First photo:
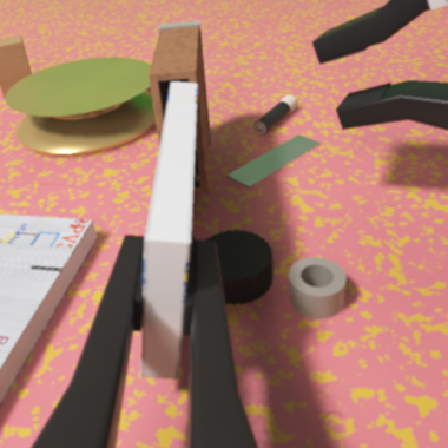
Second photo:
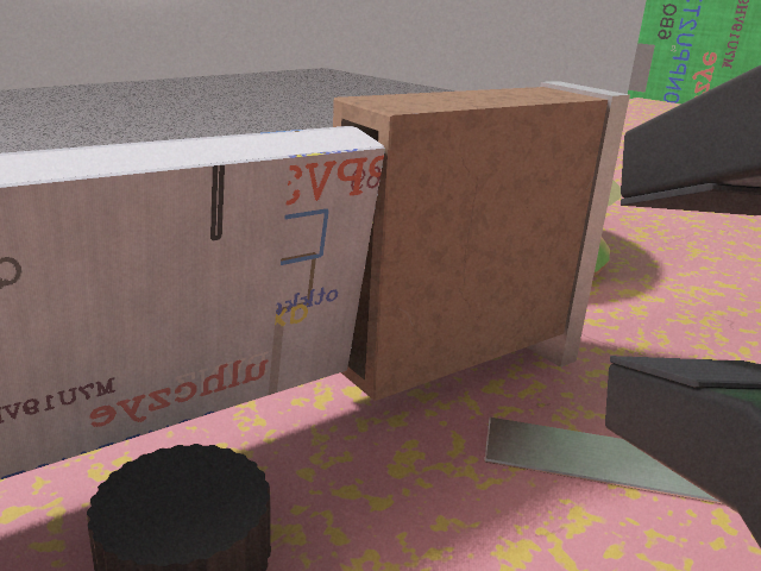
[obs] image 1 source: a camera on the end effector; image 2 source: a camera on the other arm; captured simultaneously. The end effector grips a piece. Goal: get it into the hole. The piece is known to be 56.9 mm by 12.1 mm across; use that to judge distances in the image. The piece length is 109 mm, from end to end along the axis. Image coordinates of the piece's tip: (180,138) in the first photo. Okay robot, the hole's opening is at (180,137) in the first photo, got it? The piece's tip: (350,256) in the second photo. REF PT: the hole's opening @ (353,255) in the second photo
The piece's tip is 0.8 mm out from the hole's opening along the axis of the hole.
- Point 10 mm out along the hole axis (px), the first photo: (179,147)
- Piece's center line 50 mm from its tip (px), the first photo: (174,199)
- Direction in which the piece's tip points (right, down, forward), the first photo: [0.03, -0.52, 0.85]
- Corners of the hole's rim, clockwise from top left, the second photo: (341,118), (378,130), (364,380), (333,355)
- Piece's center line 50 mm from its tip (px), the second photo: (124,303)
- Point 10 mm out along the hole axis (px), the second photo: (315,263)
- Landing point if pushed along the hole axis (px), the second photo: (353,256)
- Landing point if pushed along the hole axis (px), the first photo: (180,137)

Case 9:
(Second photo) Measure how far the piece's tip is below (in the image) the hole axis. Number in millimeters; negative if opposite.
0

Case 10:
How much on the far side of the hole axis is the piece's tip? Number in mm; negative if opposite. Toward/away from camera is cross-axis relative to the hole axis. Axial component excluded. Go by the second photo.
0

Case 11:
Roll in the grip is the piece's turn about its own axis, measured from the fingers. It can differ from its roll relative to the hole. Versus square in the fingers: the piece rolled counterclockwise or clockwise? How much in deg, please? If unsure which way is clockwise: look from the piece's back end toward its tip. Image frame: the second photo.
0.0 deg

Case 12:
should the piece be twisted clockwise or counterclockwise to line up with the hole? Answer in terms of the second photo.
counterclockwise

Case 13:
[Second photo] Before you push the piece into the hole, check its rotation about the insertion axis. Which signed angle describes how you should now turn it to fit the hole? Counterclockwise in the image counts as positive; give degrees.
+9.9°

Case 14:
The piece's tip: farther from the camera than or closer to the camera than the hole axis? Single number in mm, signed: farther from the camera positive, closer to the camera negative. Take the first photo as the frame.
0
